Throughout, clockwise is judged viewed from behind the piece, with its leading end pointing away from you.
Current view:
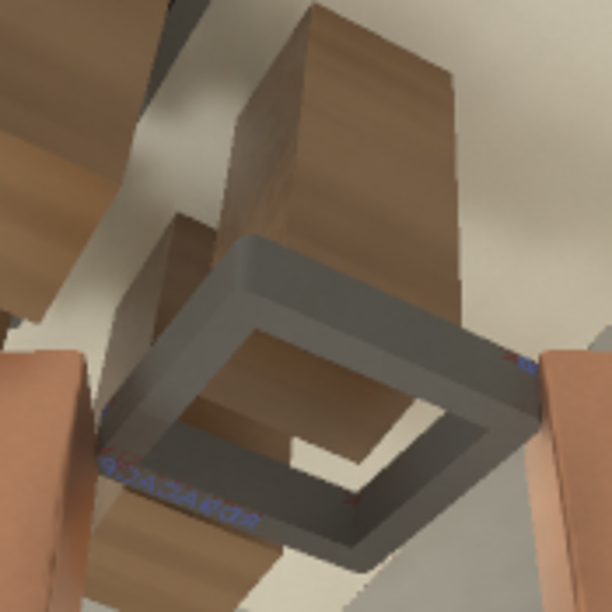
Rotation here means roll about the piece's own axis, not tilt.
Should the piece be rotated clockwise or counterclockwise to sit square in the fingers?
counterclockwise

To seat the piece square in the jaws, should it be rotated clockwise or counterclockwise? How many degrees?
29.9° counterclockwise
